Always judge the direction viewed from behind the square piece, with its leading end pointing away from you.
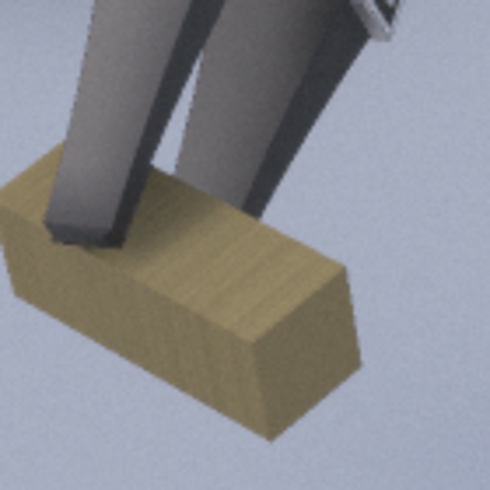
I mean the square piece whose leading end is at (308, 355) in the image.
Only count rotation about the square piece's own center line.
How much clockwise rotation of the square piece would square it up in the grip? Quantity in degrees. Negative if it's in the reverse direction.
21
